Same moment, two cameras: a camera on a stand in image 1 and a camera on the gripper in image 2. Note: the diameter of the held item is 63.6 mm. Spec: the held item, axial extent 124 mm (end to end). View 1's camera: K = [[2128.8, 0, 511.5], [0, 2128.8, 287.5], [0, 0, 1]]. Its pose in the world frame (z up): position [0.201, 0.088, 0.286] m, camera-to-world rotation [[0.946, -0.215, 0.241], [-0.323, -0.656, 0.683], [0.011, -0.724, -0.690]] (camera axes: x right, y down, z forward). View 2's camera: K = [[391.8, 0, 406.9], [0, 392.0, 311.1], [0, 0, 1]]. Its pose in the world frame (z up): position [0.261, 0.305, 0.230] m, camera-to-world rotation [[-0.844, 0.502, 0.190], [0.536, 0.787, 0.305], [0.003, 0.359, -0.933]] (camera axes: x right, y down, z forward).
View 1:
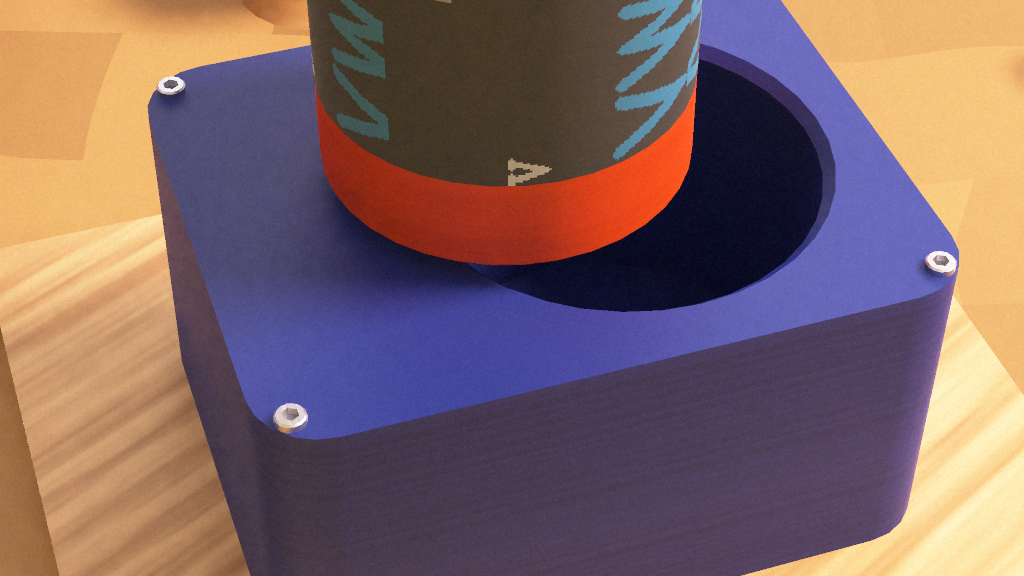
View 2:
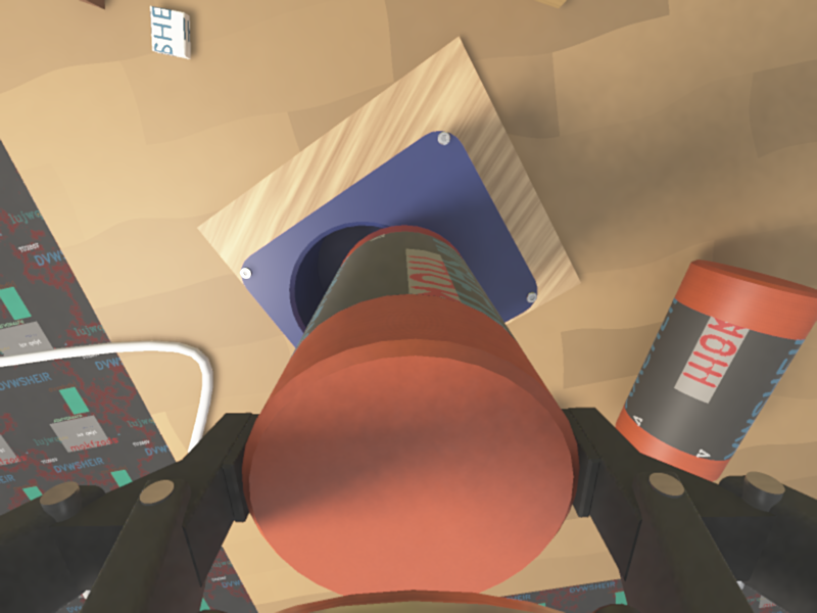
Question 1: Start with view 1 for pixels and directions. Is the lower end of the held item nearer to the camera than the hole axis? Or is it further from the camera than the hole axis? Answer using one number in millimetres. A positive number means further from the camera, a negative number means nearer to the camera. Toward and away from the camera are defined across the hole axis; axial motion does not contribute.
-0.9
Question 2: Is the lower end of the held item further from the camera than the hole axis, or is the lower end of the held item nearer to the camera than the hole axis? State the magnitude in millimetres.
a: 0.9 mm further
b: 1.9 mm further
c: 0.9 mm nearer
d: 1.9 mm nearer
c
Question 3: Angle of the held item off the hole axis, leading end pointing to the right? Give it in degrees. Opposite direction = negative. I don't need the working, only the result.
1.0
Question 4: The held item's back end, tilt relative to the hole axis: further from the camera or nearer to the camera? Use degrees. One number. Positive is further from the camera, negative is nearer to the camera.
0.1
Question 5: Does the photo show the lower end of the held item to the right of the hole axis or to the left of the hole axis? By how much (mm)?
left, 19.4 mm
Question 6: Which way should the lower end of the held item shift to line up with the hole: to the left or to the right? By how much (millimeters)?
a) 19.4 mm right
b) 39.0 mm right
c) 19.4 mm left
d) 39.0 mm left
a
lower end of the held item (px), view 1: (506, 147)
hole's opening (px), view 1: (618, 160)
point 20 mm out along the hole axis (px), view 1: (623, 68)
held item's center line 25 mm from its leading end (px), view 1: (505, 30)
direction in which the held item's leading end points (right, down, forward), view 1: [0.01, 0.73, 0.69]
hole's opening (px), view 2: (365, 298)
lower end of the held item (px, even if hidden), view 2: (404, 291)
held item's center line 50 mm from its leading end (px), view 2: (405, 334)
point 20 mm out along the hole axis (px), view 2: (361, 313)
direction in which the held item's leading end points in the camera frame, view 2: [-0.02, -0.36, 0.93]
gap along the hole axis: 2.7 mm
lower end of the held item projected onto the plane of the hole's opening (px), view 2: (404, 289)
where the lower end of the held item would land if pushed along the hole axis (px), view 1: (506, 160)
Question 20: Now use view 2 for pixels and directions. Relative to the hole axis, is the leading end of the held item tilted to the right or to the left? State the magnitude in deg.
left, 0.9°
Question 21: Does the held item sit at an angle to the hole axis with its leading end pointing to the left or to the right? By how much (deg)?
left, 0.9°
